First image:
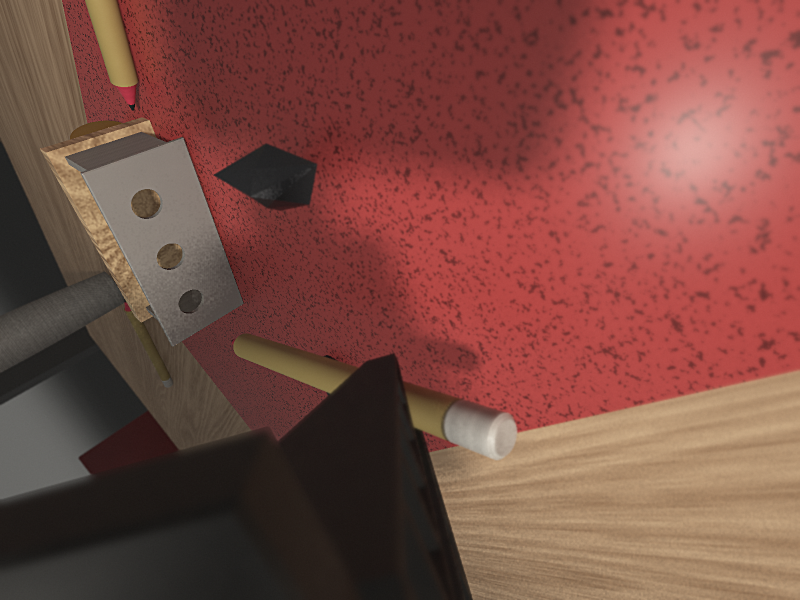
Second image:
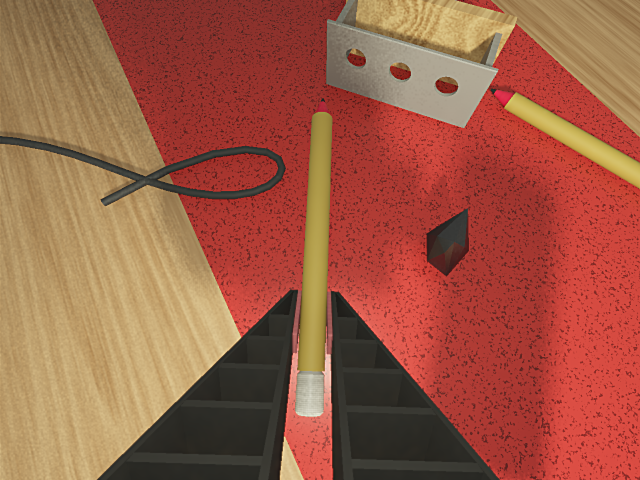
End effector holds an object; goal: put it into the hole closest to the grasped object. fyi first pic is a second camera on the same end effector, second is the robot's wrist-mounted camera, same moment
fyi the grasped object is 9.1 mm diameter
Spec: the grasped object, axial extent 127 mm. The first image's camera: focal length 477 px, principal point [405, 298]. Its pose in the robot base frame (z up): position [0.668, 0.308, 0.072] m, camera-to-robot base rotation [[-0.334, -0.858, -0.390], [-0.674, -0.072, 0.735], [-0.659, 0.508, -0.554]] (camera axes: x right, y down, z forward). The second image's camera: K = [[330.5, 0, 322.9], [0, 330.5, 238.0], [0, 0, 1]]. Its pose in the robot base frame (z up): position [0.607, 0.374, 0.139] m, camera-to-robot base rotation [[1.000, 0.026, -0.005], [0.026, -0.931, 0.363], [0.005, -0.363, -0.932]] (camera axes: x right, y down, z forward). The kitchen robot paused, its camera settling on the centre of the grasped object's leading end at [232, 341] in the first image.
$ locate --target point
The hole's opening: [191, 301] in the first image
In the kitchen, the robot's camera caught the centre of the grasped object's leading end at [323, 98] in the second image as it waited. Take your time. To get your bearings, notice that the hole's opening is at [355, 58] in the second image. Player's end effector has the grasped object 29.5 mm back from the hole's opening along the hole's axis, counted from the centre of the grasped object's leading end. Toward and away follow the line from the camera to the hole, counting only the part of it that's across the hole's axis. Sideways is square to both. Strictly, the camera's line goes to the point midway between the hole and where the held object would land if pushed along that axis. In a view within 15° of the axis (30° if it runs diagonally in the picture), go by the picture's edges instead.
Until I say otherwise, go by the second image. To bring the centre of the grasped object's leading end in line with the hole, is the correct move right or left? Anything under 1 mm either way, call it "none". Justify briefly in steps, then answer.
Leading end at [323, 98], hole at [355, 58]
Gap along the axis ≈ 29.5 mm
Pushed straight in, it lands at [346, 54]
Its miss has a component of 9.6 px left
Scale that way ≈ 2.12 px/mm
Offset = 9.6 / 2.12 = 4.5 mm
=> Right
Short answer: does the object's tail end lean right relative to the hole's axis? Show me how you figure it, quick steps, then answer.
Leading end at [323, 98]
50 mm back along its center line: [318, 196]
If it were straight, that would be at [274, 188]
The difference has a component of 42.3 px right
At about 2.53 px/mm, that's 42.3 / 2.53 = 16.7 mm
Its tail end leans asin(16.7 / 50) = 20° that way, so its leading end points left
=> Yes
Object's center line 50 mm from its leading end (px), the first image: [299, 364]
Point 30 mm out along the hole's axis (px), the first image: [231, 331]
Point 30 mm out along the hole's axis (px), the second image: [331, 103]
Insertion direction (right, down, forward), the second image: [0.39, -0.86, 0.34]
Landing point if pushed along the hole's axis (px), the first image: [193, 310]
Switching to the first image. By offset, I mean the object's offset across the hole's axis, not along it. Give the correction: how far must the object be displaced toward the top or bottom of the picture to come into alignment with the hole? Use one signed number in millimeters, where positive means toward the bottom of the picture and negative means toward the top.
-2.5 mm
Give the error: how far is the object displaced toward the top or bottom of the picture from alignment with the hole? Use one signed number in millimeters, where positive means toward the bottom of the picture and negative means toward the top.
+2.5 mm
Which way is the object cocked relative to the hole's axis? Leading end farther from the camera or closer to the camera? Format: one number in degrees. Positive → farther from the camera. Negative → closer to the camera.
19
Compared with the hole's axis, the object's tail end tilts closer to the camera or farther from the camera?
Closer
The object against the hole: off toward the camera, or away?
away
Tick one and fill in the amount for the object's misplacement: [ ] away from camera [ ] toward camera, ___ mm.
Away from camera, 3.9 mm
